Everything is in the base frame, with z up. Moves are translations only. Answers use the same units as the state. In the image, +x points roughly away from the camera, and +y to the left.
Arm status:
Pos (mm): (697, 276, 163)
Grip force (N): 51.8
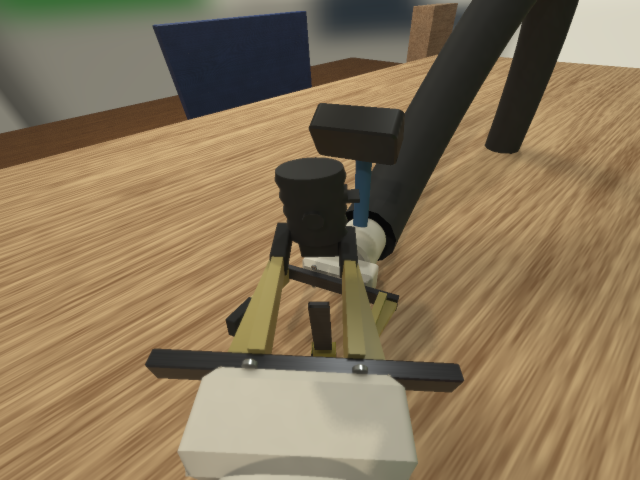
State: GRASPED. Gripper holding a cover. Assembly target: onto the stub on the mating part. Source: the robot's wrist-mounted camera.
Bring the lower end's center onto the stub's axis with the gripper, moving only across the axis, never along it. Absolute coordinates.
(683, 278, 163)
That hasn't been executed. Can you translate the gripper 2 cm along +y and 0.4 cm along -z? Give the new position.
(697, 296, 159)
